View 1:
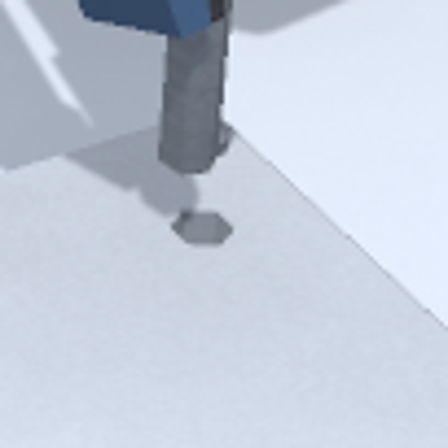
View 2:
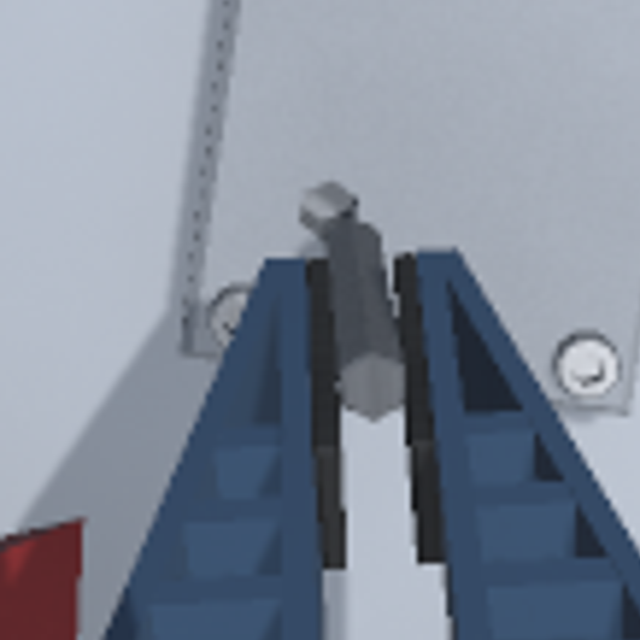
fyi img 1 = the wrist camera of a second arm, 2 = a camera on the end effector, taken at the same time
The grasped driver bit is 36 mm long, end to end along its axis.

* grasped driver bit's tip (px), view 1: (187, 159)
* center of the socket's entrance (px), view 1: (202, 226)
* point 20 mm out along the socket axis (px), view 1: (217, 56)
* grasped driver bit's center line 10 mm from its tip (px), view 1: (195, 73)
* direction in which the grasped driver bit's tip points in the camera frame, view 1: [0.00, 0.85, 0.52]
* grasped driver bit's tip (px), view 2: (353, 245)
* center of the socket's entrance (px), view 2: (328, 211)
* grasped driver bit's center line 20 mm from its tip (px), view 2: (363, 317)
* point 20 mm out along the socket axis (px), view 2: (335, 277)
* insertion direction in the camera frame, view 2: [0.01, -0.15, 0.99]
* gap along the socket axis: 9 mm
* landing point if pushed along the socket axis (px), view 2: (349, 218)
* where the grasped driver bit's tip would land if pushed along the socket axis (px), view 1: (181, 230)

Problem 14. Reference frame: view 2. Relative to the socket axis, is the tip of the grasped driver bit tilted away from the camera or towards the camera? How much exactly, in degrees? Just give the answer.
0 degrees

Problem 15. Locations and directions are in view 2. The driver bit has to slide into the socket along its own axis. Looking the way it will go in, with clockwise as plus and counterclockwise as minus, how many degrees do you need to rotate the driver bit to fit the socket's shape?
+12°

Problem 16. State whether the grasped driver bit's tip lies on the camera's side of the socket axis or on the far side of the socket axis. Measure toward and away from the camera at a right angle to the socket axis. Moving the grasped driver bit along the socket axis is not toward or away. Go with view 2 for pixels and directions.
far side

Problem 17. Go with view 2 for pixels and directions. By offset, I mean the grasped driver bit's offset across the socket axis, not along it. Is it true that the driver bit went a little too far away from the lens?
Yes

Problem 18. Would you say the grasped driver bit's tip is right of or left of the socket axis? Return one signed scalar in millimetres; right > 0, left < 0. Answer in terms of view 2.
2

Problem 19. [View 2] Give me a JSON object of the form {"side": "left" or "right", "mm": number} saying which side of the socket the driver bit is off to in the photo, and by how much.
{"side": "right", "mm": 2}
